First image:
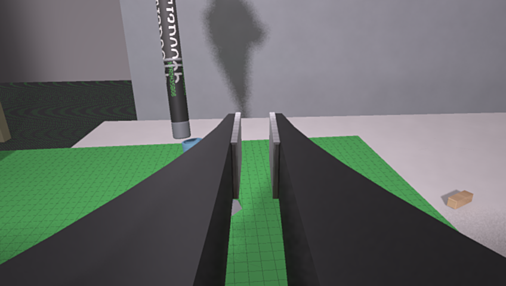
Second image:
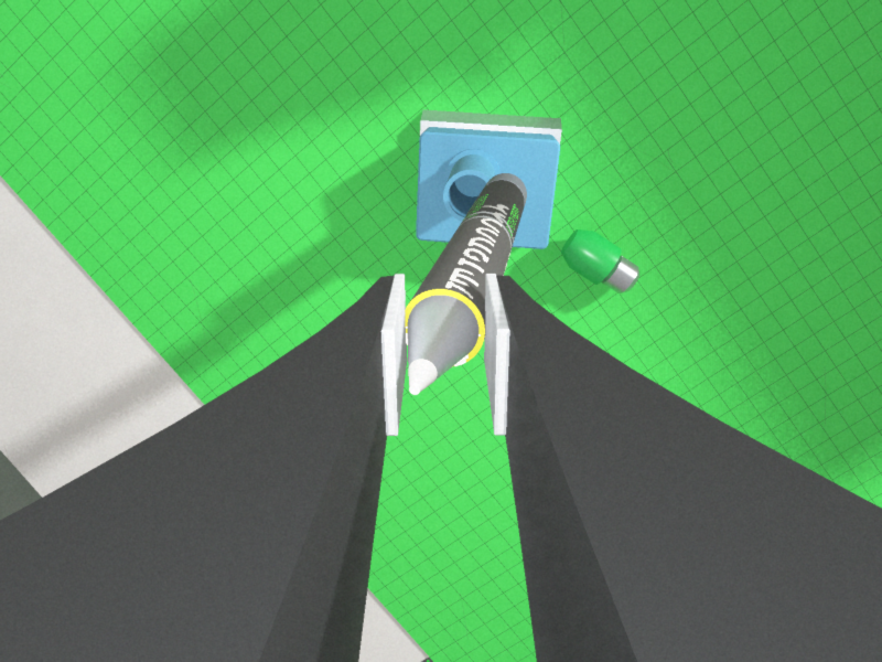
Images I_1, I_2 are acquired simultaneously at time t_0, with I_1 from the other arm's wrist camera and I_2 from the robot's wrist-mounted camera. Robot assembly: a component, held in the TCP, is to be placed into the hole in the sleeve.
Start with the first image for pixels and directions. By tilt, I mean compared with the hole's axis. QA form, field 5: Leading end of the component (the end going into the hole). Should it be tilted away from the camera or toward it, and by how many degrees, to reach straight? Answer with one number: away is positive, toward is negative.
4.6°

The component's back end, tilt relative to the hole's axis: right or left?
Right

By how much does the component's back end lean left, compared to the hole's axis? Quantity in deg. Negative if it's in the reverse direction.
-4.2

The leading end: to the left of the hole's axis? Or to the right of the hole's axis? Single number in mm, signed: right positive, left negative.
-7.9

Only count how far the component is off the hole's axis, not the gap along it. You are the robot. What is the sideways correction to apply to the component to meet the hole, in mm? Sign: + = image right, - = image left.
+7.9 mm

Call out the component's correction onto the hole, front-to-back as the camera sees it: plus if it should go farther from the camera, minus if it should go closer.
+10.3 mm

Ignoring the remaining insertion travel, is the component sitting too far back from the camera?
No.
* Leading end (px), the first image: (182, 137)
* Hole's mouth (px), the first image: (192, 140)
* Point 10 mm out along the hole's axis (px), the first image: (190, 130)
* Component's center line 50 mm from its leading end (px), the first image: (175, 78)
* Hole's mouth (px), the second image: (469, 196)
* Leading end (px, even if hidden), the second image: (505, 194)
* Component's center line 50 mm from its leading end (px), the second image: (488, 230)
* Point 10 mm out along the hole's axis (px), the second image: (468, 202)
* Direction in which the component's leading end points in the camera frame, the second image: [0.19, -0.40, 0.90]
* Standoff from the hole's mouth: 7.2 mm
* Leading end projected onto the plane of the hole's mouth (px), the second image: (505, 190)
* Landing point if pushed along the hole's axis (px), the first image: (183, 145)

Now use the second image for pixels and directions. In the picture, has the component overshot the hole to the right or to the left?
It has overshot to the right.
